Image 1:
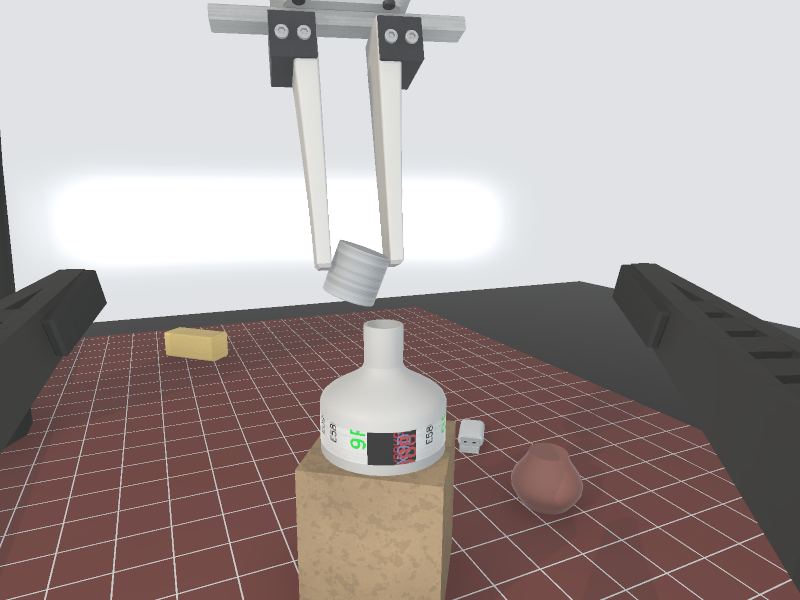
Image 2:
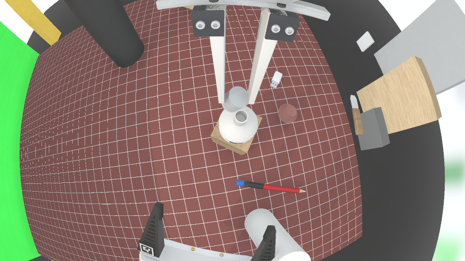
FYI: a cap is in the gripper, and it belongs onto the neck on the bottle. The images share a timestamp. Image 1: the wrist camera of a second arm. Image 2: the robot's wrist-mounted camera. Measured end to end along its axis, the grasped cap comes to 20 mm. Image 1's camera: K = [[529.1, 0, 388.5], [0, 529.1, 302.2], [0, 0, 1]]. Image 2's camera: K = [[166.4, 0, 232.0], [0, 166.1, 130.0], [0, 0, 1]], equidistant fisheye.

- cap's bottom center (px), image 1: (347, 296)
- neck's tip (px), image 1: (383, 323)
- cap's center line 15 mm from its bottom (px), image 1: (361, 260)
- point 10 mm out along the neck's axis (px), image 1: (383, 297)
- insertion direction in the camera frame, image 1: [-0.01, 0.98, 0.21]
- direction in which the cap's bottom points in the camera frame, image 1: [-0.35, 0.92, 0.16]
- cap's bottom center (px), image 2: (230, 102)
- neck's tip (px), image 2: (241, 116)
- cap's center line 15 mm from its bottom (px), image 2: (237, 98)
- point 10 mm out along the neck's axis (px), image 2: (242, 113)
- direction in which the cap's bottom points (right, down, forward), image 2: [-0.41, 0.13, 0.90]
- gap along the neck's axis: 8.7 mm
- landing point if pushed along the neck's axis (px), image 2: (230, 105)
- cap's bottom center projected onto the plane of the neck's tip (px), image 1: (348, 318)
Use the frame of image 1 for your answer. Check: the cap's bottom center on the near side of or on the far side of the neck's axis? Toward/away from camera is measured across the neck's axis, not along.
far side
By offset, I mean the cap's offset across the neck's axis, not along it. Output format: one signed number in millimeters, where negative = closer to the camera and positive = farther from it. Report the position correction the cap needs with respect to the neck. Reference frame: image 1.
-9.4
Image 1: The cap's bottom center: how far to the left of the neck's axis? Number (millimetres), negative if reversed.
13.6
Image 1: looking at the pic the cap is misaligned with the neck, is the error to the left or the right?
to the left
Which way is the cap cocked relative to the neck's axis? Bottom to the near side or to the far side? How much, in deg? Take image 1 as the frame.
near side, 1 degree
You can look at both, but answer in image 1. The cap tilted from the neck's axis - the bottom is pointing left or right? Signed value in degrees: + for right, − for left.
-21
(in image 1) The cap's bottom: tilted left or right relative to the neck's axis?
left
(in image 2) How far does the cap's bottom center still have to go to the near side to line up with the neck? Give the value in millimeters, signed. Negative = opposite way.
8.4
